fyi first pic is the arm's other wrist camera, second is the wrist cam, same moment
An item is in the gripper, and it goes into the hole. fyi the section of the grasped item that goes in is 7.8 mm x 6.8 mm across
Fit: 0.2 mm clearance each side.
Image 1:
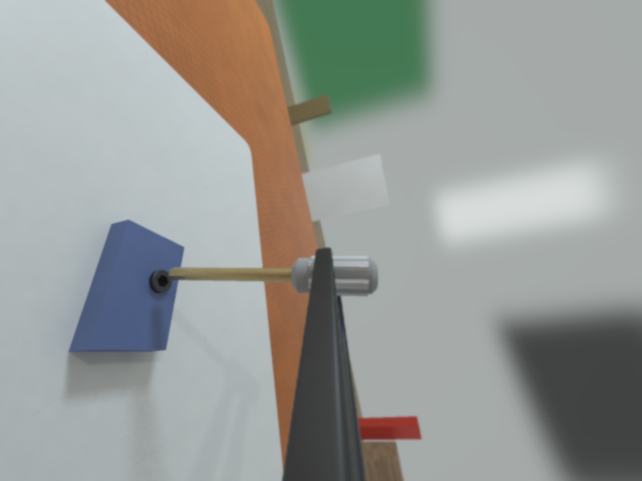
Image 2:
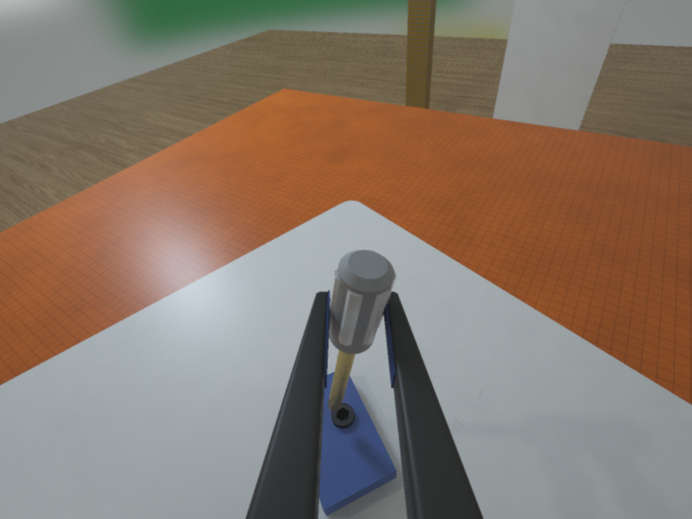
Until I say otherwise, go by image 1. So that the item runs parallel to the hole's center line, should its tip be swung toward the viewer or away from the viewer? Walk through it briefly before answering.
If it were straight, the item would be seen about 46° from end-on
It's seen about 53° from end-on
Its back end leans 53 - 46 = 7° away from the viewer, so its tip points toward the viewer
So: Away
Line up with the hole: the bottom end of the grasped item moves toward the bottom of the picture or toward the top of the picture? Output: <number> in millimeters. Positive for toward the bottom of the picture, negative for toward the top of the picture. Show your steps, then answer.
Tip at [172, 273], hole at [163, 281]
Gap along the axis ≈ 9.8 mm
Pushed straight in, it lands at [159, 276]
Its miss has a component of 5.6 px toward the top of the picture
Scale that way ≈ 1.62 px/mm
Offset = 5.6 / 1.62 = 3.5 mm
So: 3.5
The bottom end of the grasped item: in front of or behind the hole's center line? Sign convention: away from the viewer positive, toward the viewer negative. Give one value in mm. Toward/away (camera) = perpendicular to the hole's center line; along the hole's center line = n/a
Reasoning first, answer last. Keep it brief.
Image 1: tip at [172, 273], hole at [163, 281]
Image 2: tip at [334, 406], hole at [342, 414]
Let g be the gap along the axis, d the offset away from image 1's camera, and s the offset downward in image 1
s ≈ -3.4 mm
In image 1 it looks 5.3 mm out along the axis: 0.7 g + 0.72 d + 0.01 s = 5.3
In image 2 it looks -3.6 mm across the axis (right is positive): 0.82 d + 0.57 s = -3.6
Solving: g = 9.7 mm, d = -2.0 mm
So: -2.0
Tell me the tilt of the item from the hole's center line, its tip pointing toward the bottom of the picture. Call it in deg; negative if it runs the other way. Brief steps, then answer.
Tip at [172, 273]
50 mm back along its center line: [252, 274]
If it were straight, that would be at [246, 259]
The difference has a component of 15.9 px toward the bottom of the picture
At about 1.75 px/mm, that's 15.9 / 1.75 = 9.1 mm
Its back end leans asin(9.1 / 50) = 10° that way, so its tip points toward the top of the picture
So: -10
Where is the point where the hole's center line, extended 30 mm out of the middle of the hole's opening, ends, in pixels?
[204, 273]
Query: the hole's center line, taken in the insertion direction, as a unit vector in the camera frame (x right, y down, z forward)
[-0.96, 0.19, 0.22]
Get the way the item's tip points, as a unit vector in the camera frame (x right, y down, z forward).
[-0.99, 0.00, 0.11]
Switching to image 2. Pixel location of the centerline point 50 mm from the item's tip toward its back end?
[344, 364]
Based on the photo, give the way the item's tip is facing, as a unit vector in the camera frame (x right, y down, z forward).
[-0.12, 0.69, 0.71]
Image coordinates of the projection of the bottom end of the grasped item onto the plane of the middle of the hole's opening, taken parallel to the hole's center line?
[336, 413]
